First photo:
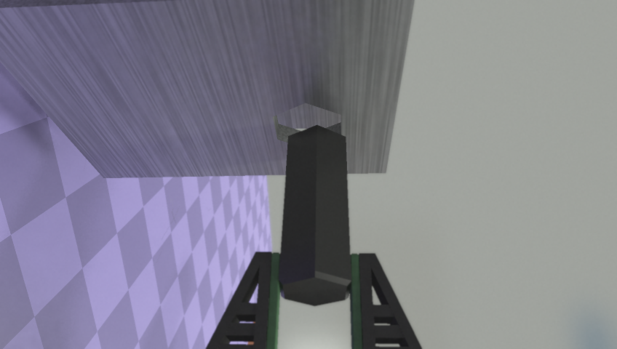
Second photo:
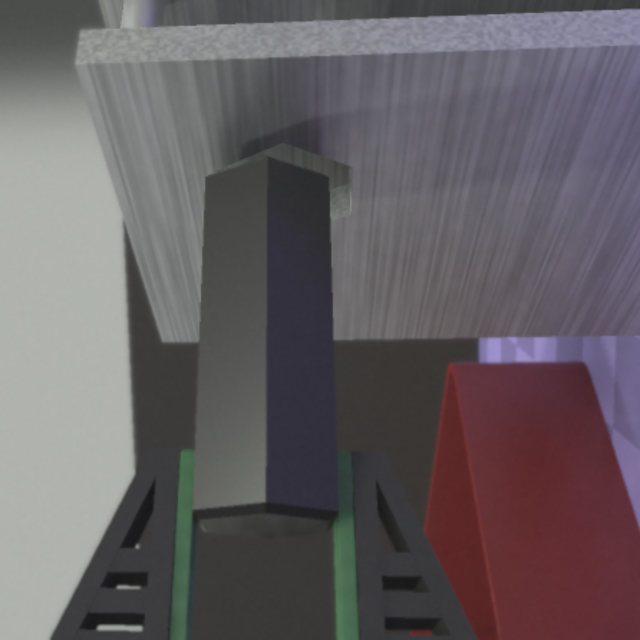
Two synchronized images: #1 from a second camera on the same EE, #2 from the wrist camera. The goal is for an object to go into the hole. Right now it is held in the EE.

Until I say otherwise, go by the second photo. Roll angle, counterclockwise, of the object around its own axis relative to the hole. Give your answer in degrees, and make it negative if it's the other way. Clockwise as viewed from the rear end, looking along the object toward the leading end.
-3
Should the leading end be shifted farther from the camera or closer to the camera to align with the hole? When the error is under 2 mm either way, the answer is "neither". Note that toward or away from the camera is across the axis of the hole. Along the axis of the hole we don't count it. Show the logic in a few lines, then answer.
The second photo: leading end at (267, 189), hole at (285, 193)
The first photo: leading end at (316, 144), hole at (308, 127)
Let g be the gap along the axis, d the offset away from the second photo's camera, and s the offset to the right in the second photo
s ≈ -2.3 mm
In the second photo it looks -0.5 mm out along the axis: 0.79 g + 0.61 d + 0.01 s = -0.5
In the first photo it looks 4.4 mm out along the axis: 0.8 g - 0.6 d + 0.02 s = 4.4
Solving: g = 2.5 mm, d = -4.0 mm
So: farther
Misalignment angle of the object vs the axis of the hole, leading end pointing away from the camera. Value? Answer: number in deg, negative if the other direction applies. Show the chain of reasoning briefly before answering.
Leading end at (267, 189)
30 mm back along its center line: (265, 423)
If it were straight, that would be at (264, 412)
The difference has a component of 12.9 px farther from the camera
At about 3.67 px/mm, that's 12.9 / 3.67 = 3.5 mm
Its rear end leans asin(3.5 / 30) = 7° that way, so its leading end points closer to the camera
So: -7
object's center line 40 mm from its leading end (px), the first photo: (314, 287)
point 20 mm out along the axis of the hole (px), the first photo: (306, 195)
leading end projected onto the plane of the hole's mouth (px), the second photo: (267, 173)
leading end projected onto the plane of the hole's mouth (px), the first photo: (316, 137)
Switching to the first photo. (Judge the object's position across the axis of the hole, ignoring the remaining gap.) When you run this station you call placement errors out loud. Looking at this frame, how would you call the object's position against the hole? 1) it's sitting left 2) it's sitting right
2
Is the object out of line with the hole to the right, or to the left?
right
